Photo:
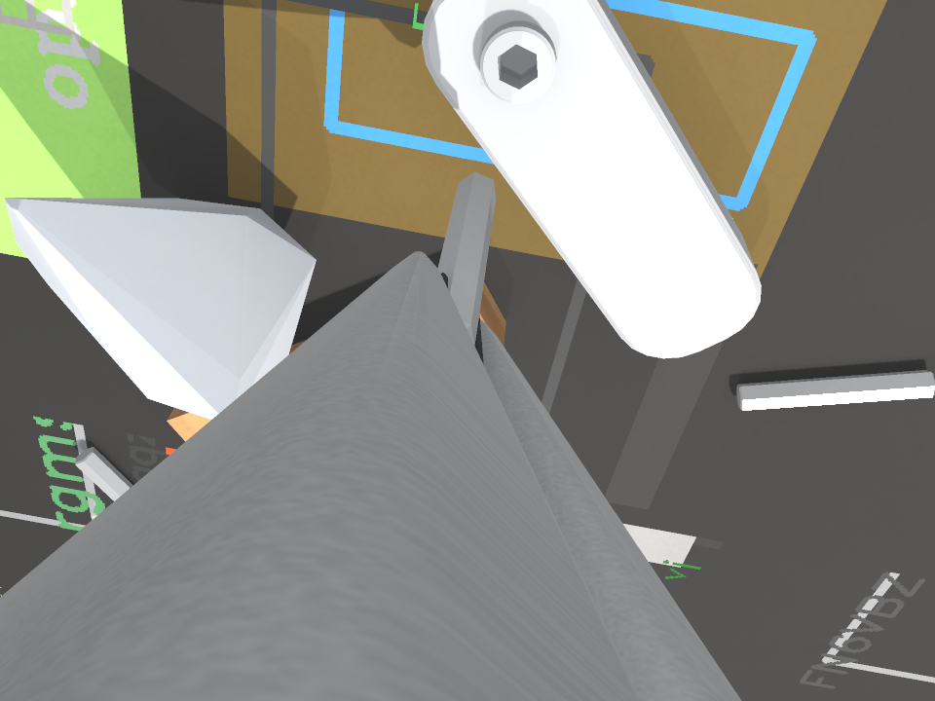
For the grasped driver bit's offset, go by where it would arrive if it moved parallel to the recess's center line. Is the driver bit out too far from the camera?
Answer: Yes

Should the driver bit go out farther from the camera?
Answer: No

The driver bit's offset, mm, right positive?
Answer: -2 mm
